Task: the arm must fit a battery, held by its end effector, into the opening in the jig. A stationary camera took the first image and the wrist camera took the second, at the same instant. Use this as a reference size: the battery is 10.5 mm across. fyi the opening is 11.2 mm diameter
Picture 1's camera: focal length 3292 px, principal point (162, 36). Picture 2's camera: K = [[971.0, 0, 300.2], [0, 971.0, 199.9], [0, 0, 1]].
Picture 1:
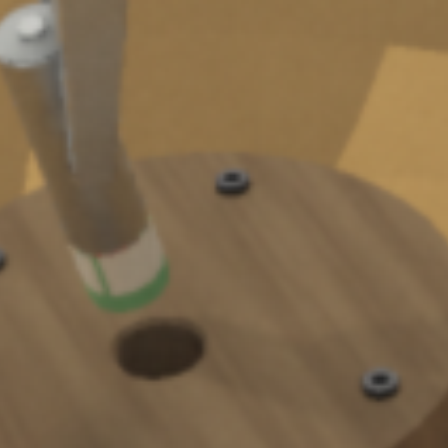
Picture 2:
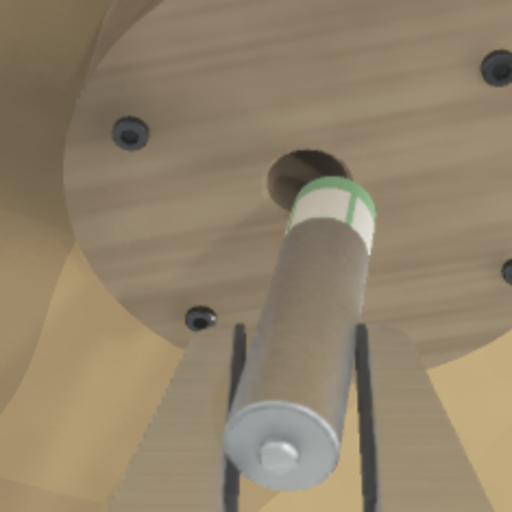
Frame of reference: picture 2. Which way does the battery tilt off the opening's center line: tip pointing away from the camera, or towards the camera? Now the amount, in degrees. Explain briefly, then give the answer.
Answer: If it were straight, the battery would be seen about 39° from end-on
It's seen about 30° from end-on
Its rear end leans 39 - 30 = 9° towards the camera, so its tip points away from the camera
Answer: 9° away
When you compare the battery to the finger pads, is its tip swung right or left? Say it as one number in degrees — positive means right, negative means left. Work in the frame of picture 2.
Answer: 8
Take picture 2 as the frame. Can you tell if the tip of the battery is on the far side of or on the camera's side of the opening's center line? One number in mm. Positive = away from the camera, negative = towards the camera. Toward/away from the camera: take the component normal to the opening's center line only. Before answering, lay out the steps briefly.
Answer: Picture 2: tip at (334, 211), opening at (307, 186)
Picture 1: tip at (129, 282), opening at (158, 347)
Let g be the gap along the axis, d the offset away from picture 2's camera, and s the offset to the right in picture 2
s ≈ 3.5 mm
In picture 2 it looks 3.3 mm out along the axis: 0.61 g + 0.8 d - 0.02 s = 3.3
In picture 1 it looks -2.5 mm across the axis (right is positive): 0.99 d - 0.12 s = -2.5
Solving: g = 8.3 mm, d = -2.1 mm
Answer: -2.1
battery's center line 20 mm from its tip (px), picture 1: (87, 173)
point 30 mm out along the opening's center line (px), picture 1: (131, 152)
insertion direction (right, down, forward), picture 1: [0.11, 0.83, 0.54]
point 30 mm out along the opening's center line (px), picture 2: (309, 348)
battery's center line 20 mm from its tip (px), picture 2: (314, 298)
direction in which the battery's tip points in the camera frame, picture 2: [0.14, -0.47, 0.87]
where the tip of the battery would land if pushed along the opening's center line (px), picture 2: (332, 173)
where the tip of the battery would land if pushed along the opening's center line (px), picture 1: (137, 334)
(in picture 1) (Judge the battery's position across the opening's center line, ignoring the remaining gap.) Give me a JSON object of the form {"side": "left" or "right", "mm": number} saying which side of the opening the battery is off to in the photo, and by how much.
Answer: {"side": "left", "mm": 2.4}
